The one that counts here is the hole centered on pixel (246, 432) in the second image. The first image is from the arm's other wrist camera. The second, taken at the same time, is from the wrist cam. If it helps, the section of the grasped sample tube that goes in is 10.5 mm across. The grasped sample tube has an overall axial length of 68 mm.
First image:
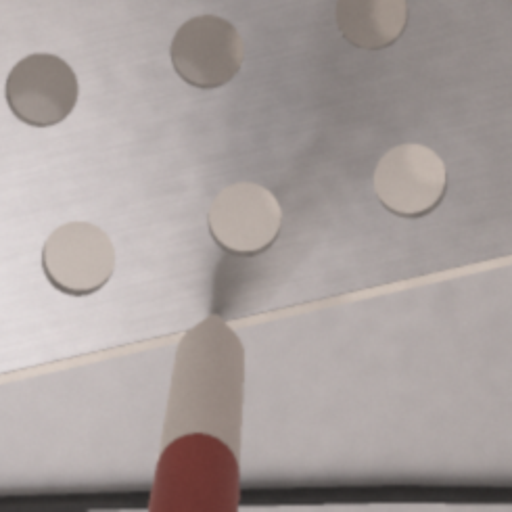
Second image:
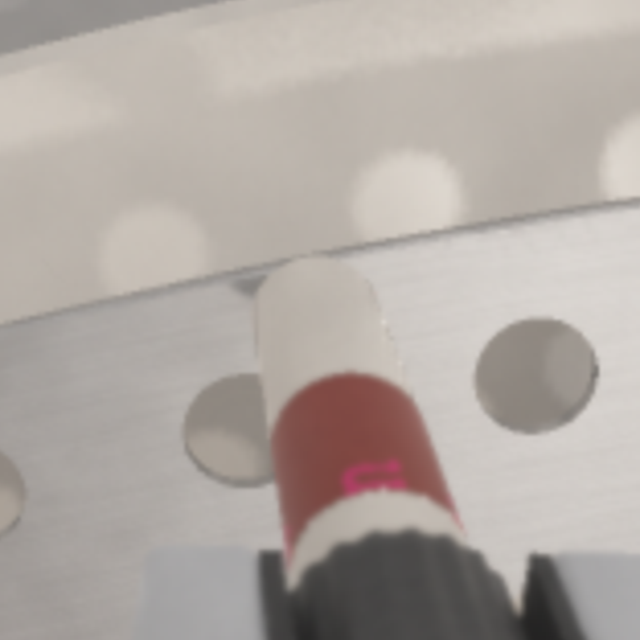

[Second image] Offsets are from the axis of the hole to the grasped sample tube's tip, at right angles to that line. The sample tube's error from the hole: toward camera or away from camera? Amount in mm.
Toward camera, 15 mm.

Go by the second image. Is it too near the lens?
Yes

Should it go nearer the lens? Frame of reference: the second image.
No

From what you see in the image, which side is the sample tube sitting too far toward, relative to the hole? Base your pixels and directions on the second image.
The right
